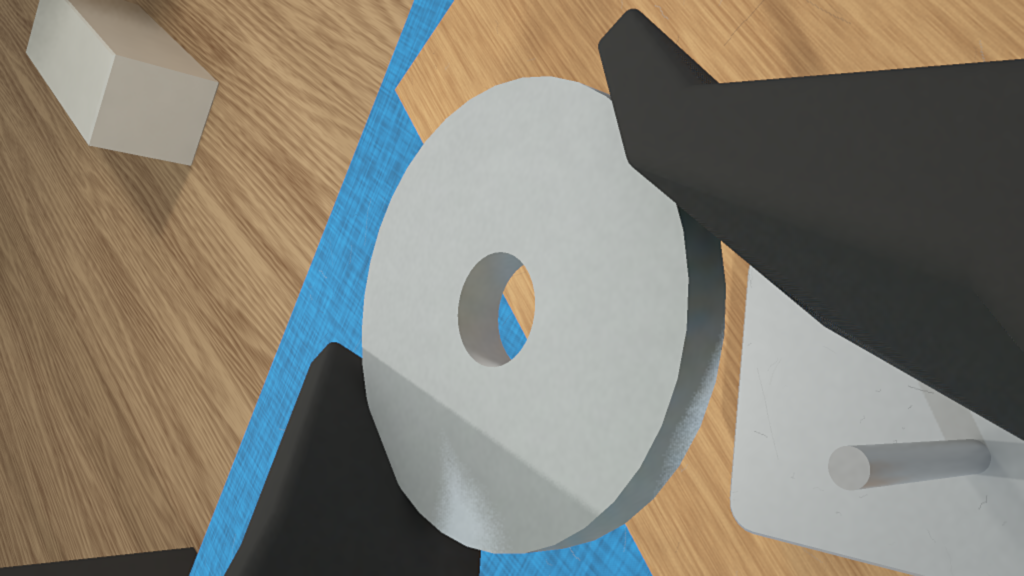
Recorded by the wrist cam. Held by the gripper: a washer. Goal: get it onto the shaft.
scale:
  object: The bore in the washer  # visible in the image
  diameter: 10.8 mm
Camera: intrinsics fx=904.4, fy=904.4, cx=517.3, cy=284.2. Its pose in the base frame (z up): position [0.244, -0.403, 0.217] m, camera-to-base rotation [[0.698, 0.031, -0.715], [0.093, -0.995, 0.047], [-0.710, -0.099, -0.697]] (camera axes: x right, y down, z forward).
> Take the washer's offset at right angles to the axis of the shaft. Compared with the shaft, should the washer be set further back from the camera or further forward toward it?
Further back
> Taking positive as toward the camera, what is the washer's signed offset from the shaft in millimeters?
+8.5 mm
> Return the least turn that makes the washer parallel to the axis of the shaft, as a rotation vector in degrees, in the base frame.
[1, 2, 0]
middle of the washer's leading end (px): (535,314)
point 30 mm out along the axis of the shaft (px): (752,476)
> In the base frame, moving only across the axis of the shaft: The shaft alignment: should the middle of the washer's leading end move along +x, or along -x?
-x
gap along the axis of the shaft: 83.2 mm
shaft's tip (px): (848,468)
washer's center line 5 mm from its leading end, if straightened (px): (498,310)
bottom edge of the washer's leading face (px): (532,547)
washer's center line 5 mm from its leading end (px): (497,309)
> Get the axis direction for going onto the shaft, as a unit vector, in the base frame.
[0.00, 0.00, -1.00]
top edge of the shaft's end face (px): (847,445)
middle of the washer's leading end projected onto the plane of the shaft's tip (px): (894,353)
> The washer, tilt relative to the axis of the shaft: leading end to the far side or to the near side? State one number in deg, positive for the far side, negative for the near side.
-1.4
